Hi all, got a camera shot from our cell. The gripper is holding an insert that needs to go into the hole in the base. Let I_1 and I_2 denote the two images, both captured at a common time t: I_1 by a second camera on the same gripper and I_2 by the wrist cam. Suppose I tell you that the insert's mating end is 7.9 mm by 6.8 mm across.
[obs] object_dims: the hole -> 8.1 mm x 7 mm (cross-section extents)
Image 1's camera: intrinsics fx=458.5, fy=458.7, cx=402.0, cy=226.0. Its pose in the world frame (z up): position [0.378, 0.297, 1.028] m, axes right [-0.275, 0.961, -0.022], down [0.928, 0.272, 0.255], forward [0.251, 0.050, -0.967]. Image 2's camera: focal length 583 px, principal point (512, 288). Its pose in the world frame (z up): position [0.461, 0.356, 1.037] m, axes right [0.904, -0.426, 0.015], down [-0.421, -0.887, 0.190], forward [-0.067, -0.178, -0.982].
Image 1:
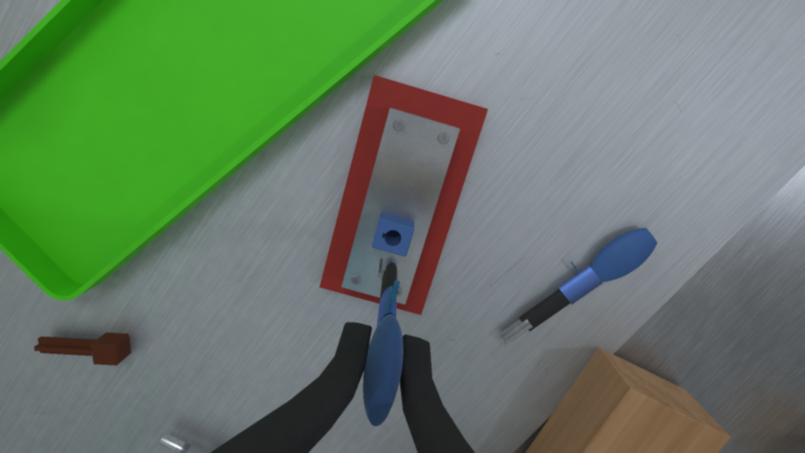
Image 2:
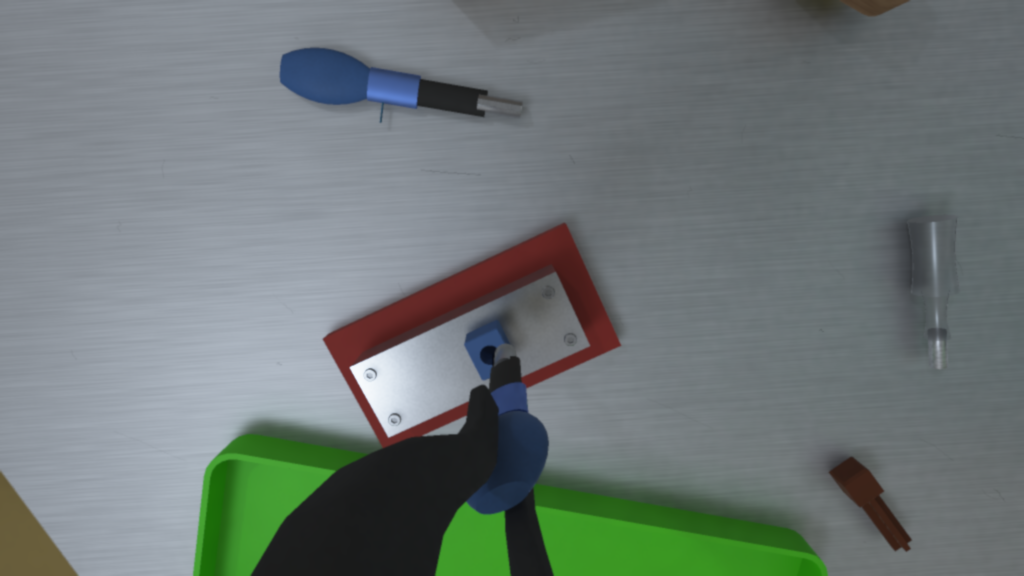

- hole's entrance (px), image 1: (392, 238)
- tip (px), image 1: (390, 262)
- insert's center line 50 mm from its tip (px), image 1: (386, 320)
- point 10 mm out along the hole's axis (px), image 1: (391, 245)
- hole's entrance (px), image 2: (489, 355)
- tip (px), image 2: (505, 353)
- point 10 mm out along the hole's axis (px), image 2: (489, 364)
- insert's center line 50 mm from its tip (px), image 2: (504, 412)
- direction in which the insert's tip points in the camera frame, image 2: [-0.01, -0.17, 0.99]
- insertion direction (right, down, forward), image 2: [-0.02, -0.19, 0.98]
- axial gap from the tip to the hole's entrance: 11.4 mm
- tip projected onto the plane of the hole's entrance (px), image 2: (505, 343)
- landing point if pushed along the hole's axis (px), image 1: (391, 253)
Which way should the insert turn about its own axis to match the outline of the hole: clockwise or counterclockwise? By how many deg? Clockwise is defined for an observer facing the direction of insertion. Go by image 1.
clockwise, 1.7°
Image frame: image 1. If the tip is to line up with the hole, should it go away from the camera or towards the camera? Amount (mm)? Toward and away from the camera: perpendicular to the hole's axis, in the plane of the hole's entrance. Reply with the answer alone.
towards, 6.7 mm
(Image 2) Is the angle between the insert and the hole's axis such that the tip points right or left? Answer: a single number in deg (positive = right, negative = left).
0.6
